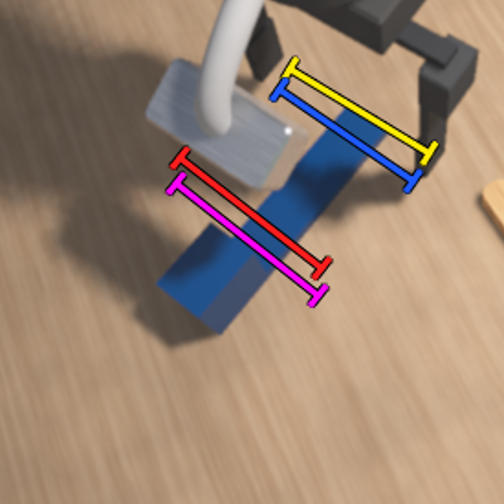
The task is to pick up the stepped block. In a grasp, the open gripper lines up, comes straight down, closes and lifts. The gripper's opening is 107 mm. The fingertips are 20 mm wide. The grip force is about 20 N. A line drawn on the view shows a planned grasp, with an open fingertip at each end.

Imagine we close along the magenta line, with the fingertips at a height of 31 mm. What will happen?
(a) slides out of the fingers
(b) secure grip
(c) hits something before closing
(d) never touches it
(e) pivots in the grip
b
